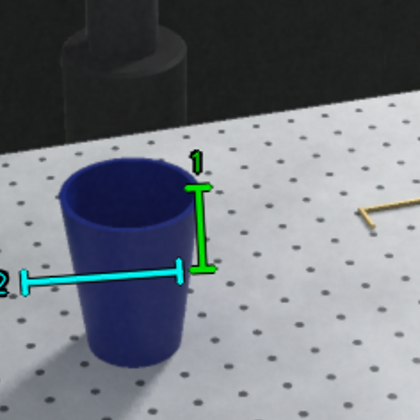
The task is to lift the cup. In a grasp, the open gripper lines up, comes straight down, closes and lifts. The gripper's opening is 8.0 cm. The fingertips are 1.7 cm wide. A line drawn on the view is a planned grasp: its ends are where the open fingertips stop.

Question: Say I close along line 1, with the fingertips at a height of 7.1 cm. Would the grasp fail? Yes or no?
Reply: Yes
